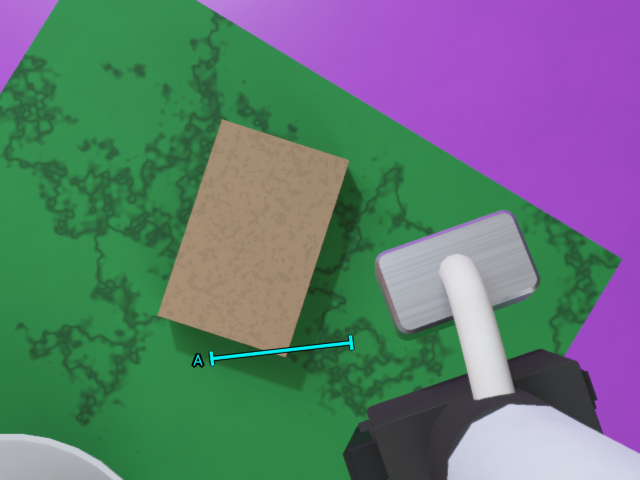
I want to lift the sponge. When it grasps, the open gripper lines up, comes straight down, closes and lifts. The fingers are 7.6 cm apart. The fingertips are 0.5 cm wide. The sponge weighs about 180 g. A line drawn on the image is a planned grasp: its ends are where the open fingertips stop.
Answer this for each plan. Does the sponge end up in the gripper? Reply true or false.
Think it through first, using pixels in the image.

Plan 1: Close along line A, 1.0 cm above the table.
Open fingertips: (211, 358) and (351, 342)
Way in: clear.
The fingers overlap it by 2.0 cm from their tips.
They meet a corner or a slope.
That's too steep for friction to hold.
Answer: false
